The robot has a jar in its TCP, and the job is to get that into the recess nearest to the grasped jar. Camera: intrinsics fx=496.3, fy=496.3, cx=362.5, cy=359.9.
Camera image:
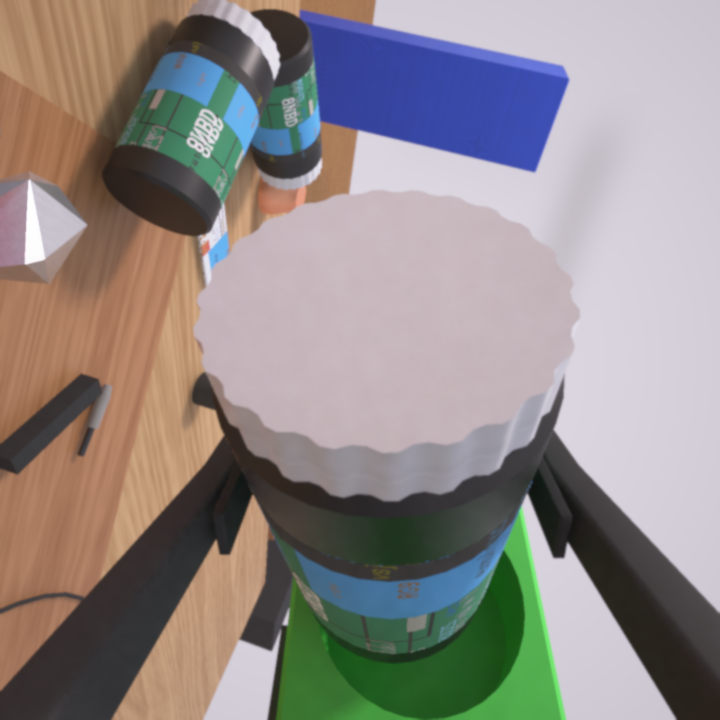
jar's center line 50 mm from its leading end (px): [389, 485]
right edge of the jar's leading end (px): [478, 567]
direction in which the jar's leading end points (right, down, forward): [0.06, 0.66, 0.75]
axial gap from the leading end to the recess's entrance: 0.1 cm
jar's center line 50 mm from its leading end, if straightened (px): [392, 478]
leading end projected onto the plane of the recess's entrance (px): [391, 561]

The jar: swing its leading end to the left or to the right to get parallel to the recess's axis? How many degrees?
left, 1°

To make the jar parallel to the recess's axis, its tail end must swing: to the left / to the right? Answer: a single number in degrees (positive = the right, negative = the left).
+1

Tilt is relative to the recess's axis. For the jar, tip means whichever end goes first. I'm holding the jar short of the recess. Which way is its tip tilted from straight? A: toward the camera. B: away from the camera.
B

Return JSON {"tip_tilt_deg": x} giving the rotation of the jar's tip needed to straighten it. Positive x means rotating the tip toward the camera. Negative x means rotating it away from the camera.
{"tip_tilt_deg": 2}

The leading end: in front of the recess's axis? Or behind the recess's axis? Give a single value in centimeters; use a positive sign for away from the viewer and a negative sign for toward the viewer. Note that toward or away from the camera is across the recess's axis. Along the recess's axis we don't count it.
+0.9

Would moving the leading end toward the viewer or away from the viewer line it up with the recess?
toward

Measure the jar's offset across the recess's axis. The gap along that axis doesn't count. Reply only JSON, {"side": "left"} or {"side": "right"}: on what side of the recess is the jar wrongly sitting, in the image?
{"side": "left"}

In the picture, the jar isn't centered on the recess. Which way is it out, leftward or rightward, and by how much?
Leftward, 9 mm
